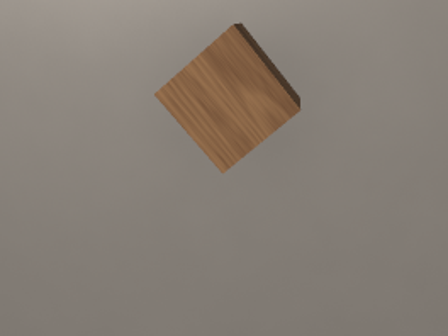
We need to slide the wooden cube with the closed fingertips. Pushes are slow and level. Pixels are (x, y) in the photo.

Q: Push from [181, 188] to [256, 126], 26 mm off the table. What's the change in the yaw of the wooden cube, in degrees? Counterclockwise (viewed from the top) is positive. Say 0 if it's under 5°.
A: 42
